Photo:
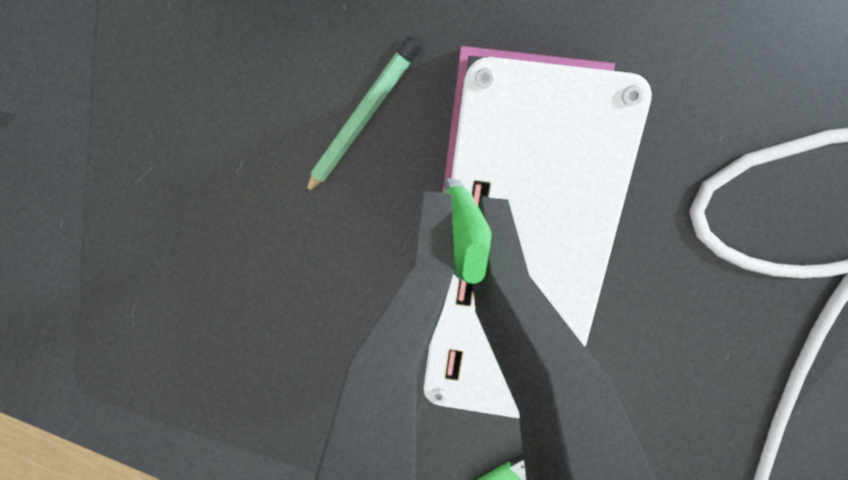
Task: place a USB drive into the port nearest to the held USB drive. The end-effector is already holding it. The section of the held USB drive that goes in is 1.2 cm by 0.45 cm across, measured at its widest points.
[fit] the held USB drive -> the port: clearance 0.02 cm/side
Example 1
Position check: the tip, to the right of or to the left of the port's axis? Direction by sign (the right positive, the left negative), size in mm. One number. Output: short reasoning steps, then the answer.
Tip at [450, 198], port at [479, 201]
Gap along the axis ≈ 4.4 mm
Pushed straight in, it lands at [451, 194]
Its miss has a component of 27.8 px to the left
Scale that way ≈ 3.29 px/mm
Offset = 27.8 / 3.29 = 8.4 mm
Final answer: -8.4
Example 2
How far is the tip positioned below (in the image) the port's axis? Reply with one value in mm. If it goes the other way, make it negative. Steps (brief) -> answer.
Tip at [450, 198], port at [479, 201]
Gap along the axis ≈ 4.4 mm
Pushed straight in, it lands at [451, 194]
Its miss has a component of 6.0 px toward the top of the picture
Scale that way ≈ 3.19 px/mm
Offset = 6.0 / 3.19 = 1.9 mm
Final answer: -1.9
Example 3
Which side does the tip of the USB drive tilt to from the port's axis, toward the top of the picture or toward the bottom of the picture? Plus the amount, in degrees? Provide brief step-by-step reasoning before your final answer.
Tip at [450, 198]
30 mm back along its center line: [464, 234]
If it were straight, that would be at [444, 230]
The difference has a component of 3.5 px toward the bottom of the picture
At about 3.99 px/mm, that's 3.5 / 3.99 = 0.9 mm
Its back end leans asin(0.9 / 30) = 2° that way, so its tip points toward the top of the picture
Final answer: 2° up
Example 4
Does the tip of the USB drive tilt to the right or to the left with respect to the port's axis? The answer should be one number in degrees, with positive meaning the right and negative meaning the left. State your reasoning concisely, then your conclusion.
Tip at [450, 198]
30 mm back along its center line: [464, 234]
If it were straight, that would be at [444, 230]
The difference has a component of 20.3 px to the right
At about 4.22 px/mm, that's 20.3 / 4.22 = 4.8 mm
Its back end leans asin(4.8 / 30) = 9° that way, so its tip points to the left
Final answer: -9
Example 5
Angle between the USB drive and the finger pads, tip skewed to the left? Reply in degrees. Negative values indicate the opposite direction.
0
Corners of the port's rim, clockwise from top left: [474, 180], [490, 182], [484, 221], [468, 219]
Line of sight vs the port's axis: 15°
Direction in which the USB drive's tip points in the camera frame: [-0.06, -0.37, 0.93]
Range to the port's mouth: 14.6 cm
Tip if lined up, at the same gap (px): [479, 205]
